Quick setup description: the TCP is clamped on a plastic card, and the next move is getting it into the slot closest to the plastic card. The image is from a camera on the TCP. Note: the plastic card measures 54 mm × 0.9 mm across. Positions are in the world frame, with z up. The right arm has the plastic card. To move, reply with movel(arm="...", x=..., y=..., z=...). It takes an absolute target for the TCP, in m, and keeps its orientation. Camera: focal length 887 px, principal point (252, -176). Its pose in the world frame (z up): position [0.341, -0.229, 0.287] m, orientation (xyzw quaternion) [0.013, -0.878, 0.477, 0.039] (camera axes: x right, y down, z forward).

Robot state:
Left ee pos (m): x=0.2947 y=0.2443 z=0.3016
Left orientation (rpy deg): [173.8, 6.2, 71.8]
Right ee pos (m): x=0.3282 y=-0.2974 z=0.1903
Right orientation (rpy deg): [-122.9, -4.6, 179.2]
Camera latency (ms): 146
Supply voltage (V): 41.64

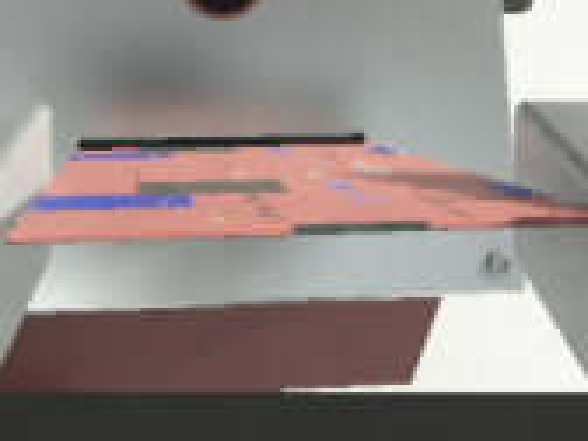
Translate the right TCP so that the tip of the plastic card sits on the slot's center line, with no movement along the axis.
movel(arm="right", x=0.3282, y=-0.2974, z=0.1903)

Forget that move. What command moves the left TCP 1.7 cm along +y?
movel(arm="left", x=0.2947, y=0.2613, z=0.3016)
